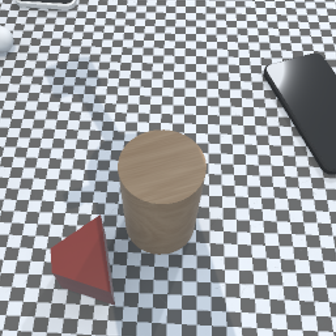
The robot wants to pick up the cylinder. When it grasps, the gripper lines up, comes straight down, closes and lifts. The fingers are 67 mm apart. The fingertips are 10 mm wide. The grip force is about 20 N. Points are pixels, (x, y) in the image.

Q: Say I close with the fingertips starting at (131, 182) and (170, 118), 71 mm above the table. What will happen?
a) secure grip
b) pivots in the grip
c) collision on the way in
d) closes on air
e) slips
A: c
